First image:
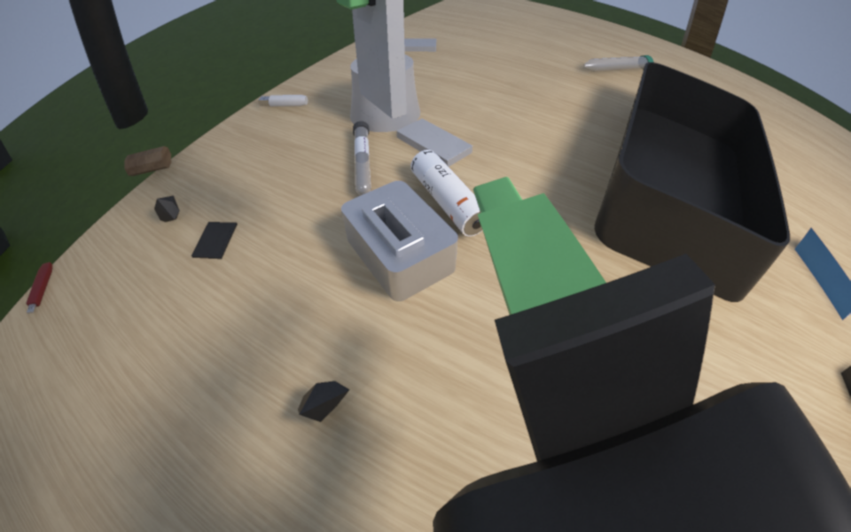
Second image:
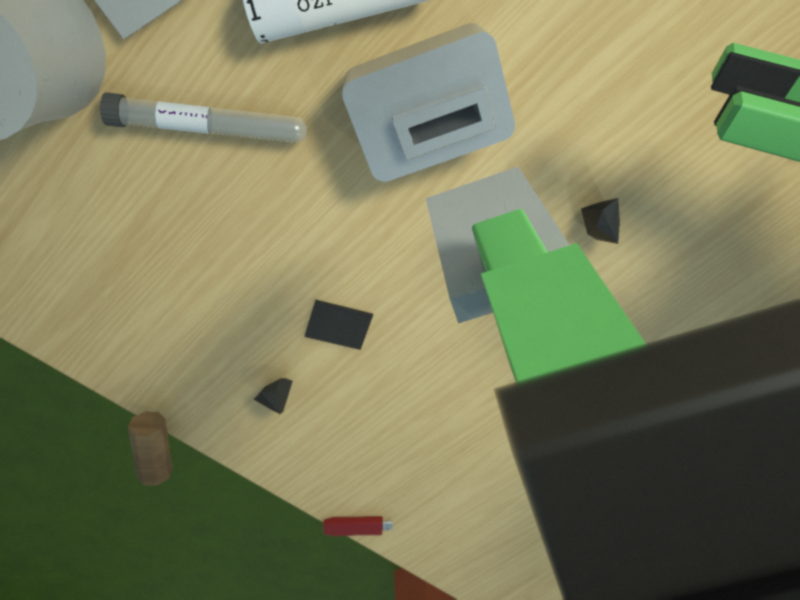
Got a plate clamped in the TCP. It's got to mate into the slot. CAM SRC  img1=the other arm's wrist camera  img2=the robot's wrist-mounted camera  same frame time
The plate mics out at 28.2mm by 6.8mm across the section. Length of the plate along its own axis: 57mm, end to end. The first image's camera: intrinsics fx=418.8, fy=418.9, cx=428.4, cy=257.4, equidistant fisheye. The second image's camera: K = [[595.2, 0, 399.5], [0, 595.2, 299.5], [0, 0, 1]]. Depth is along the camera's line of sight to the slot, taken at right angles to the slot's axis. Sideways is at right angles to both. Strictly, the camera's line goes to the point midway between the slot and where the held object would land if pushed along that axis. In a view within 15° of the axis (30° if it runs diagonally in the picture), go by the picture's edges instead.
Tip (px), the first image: [382, 103]
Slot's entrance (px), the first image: [391, 222]
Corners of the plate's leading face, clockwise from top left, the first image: [360, 94], [373, 89], [406, 114], [392, 119]
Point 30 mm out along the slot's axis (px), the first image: [387, 178]
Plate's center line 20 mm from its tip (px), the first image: [379, 61]
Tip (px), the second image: [474, 192]
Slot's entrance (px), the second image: [444, 124]
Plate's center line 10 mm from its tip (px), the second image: [479, 205]
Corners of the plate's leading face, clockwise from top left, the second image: [425, 197], [517, 166], [523, 187], [432, 217]
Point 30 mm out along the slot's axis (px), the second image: [454, 148]
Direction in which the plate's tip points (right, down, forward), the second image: [-0.05, -0.53, 0.85]
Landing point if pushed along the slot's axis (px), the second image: [445, 124]
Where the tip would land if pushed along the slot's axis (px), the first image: [391, 222]
